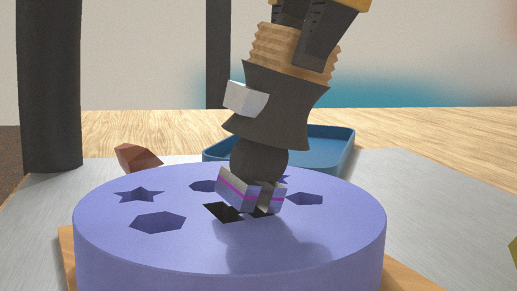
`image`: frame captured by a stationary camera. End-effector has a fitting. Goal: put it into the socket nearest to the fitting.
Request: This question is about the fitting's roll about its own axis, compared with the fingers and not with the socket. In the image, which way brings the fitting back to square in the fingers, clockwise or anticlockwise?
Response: clockwise
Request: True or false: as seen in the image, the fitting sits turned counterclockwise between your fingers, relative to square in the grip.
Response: True
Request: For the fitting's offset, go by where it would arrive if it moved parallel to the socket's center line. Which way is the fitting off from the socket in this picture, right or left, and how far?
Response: Right, 4 mm
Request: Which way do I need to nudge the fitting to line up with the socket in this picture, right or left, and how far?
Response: Left, 4 mm
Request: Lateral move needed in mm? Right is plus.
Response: -4 mm
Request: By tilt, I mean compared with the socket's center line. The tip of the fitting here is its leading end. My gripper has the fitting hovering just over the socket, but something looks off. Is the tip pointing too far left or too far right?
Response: Too far left.
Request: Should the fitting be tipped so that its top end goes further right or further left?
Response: left
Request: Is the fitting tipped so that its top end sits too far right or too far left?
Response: right
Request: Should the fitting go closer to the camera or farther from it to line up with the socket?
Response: Farther
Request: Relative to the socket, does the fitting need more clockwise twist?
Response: Yes.
